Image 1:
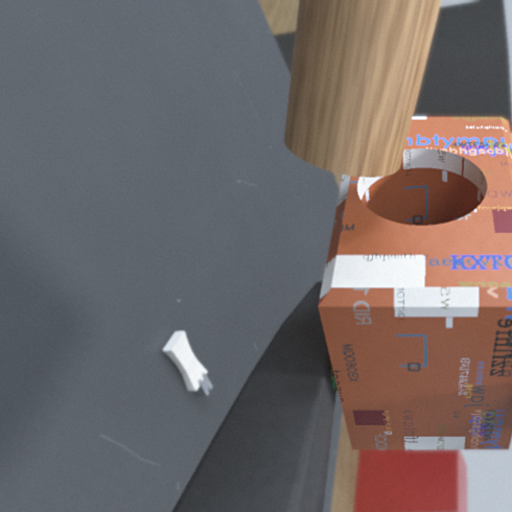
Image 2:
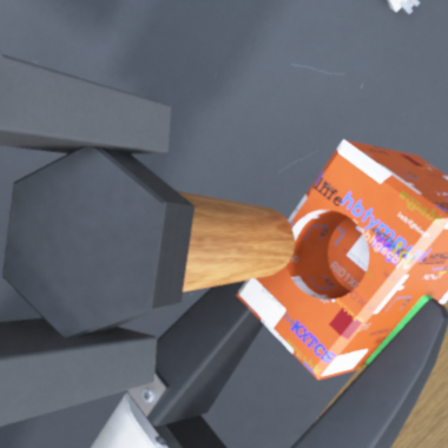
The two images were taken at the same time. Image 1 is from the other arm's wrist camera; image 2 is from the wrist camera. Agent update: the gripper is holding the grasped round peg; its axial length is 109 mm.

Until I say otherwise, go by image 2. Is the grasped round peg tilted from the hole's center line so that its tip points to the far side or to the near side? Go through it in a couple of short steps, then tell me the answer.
If it were straight, the grasped round peg would be seen about 34° from end-on
It's seen about 15° from end-on
Its rear end leans 34 - 15 = 19° to the near side, so its tip points to the far side
So: far side

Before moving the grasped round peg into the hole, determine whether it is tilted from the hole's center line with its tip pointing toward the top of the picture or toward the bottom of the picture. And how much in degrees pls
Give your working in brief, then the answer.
Tip at [259, 241]
50 mm back along its center line: [203, 241]
If it were straight, that would be at [143, 241]
The difference has a component of 1.5 px toward the bottom of the picture
At about 4.13 px/mm, that's 1.5 / 4.13 = 0.4 mm
Its rear end leans asin(0.4 / 50) = 0° that way
So: 0°

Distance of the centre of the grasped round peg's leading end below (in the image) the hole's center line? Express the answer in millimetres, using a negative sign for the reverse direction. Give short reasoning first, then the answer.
Tip at [259, 241], hole at [325, 254]
Gap along the axis ≈ 11.7 mm
Pushed straight in, it lands at [280, 241]
Its miss has a component of 13.4 px toward the top of the picture
Scale that way ≈ 3.3 px/mm
Offset = 13.4 / 3.3 = 4.1 mm
So: -4.1

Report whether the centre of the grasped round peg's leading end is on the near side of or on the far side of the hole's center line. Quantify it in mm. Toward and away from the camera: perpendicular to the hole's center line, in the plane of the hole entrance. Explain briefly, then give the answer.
Image 2: tip at [259, 241], hole at [325, 254]
Image 1: tip at [343, 150], hole at [422, 184]
Let g be the gap along the axis, d the offset away from image 2's camera, and s the offset downward in image 2
s ≈ -4.1 mm
In image 2 it looks 18.6 mm out along the axis: 0.48 g + 0.88 d + 0.02 s = 18.6
In image 1 it looks 6.1 mm out along the axis: 0.82 g - 0.36 d - 0.45 s = 6.1
Solving: g = 11.7 mm, d = 14.8 mm
So: 14.8 mm to the far side
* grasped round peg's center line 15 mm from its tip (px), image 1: [359, 64]
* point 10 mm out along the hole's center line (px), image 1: [422, 140]
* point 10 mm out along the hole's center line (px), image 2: [307, 255]
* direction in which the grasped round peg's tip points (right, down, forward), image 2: [0.48, 0.01, 0.88]
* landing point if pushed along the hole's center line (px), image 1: [351, 202]
